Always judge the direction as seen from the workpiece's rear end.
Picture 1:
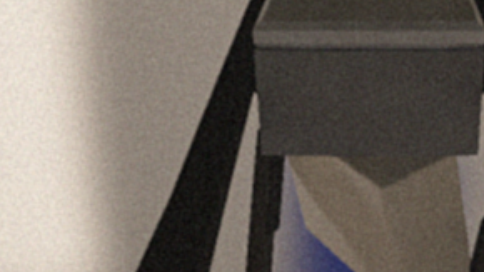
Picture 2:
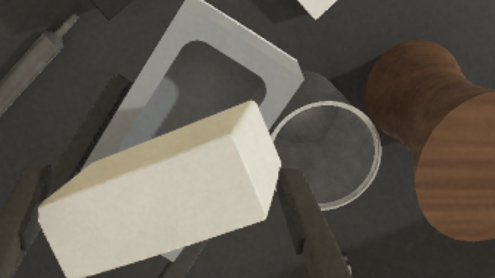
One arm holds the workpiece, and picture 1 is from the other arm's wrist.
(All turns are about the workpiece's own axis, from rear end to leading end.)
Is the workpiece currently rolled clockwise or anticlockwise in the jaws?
anticlockwise
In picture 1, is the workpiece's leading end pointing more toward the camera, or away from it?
toward
